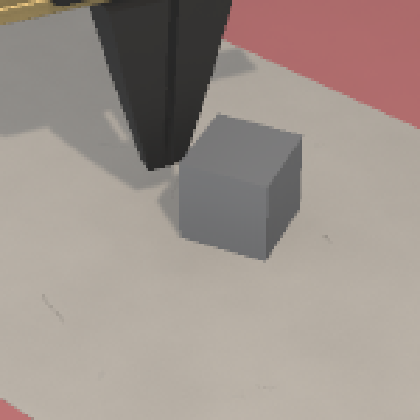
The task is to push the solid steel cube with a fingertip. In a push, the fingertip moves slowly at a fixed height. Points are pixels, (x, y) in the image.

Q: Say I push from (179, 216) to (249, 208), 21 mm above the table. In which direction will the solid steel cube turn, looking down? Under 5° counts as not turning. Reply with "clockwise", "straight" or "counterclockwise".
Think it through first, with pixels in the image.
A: In the image, it goes mostly right.
The center of mass is at (241, 186). Projected to the push's height, it's at (241, 177).
The push's line passes below the center of mass.
Pushing right, below the center of mass, turns it counterclockwise.
Answer: counterclockwise
